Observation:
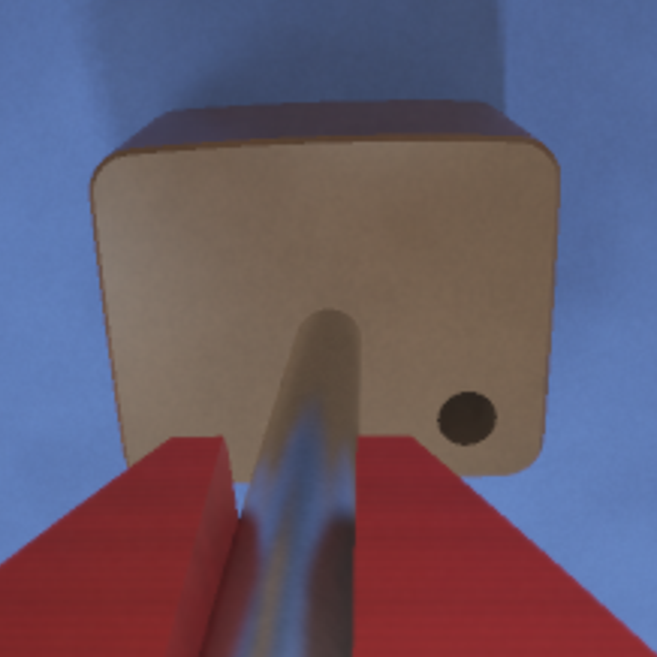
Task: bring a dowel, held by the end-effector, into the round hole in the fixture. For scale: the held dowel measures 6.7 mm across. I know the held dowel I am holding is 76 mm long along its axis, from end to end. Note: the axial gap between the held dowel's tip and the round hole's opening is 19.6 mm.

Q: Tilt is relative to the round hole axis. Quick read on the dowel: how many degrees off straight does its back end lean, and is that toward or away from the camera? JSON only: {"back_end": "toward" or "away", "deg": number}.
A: {"back_end": "toward", "deg": 8}

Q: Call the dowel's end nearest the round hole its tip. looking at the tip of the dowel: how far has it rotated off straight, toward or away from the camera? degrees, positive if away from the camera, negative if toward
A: +8°

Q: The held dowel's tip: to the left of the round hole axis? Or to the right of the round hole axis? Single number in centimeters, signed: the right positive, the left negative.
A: -1.36

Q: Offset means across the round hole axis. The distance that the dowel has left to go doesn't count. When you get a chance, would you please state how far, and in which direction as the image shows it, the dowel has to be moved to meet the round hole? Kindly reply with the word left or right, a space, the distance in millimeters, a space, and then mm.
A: right 13.6 mm

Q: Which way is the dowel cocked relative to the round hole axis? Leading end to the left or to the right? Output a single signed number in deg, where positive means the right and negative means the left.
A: 1

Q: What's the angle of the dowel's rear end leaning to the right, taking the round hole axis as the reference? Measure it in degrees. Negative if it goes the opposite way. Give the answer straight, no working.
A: -1

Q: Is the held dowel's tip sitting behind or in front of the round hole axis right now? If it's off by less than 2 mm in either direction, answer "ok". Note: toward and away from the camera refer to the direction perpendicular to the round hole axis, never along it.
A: In front

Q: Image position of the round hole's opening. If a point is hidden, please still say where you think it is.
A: (467, 418)

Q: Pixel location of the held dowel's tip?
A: (329, 340)

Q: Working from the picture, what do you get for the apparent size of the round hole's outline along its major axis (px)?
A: 59 px

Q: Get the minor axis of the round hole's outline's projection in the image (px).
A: 53 px

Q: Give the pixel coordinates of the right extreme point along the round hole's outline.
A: (496, 413)

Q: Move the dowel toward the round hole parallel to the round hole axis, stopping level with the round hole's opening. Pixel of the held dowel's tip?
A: (328, 284)

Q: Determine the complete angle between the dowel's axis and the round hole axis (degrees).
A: 8 degrees
